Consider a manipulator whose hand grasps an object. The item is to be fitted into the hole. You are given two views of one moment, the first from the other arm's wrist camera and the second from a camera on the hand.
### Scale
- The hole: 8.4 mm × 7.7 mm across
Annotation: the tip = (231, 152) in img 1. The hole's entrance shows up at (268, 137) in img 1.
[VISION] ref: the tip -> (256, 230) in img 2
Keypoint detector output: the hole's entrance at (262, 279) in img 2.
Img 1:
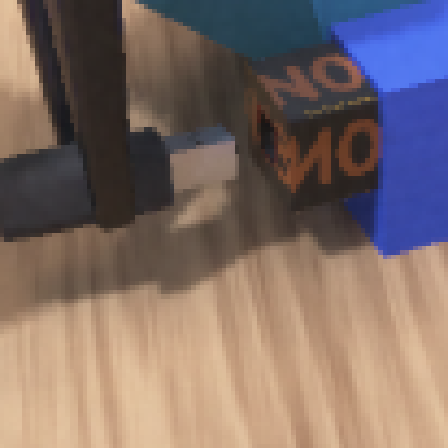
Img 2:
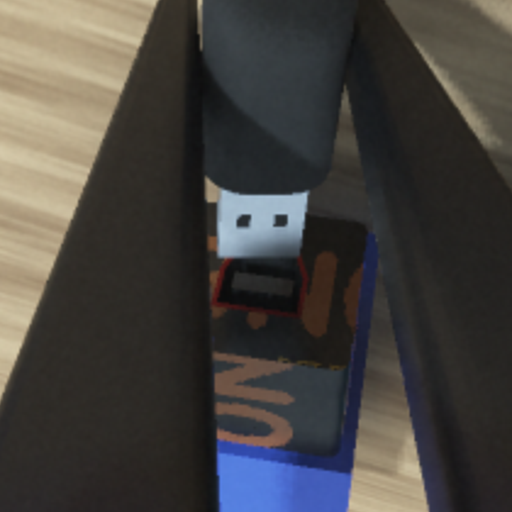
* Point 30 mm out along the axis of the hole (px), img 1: (102, 181)
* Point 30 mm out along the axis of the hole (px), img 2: (264, 58)
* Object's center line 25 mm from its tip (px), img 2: (273, 38)
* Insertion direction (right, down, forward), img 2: [0.01, 0.72, 0.69]
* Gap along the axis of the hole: 7.1 mm
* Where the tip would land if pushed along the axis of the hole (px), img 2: (256, 274)
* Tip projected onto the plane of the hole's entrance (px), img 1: (269, 142)

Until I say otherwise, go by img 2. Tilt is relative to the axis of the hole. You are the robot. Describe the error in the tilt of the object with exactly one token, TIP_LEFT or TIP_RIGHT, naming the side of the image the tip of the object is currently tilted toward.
TIP_LEFT

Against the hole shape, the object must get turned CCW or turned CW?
CW

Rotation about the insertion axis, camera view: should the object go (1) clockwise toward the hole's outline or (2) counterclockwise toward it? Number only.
1

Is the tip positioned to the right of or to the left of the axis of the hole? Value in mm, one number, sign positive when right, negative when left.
-0.7

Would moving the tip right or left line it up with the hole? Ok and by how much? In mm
Right, 0.7 mm

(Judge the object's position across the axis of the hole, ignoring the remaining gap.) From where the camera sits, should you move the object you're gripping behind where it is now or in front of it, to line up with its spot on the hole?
In front
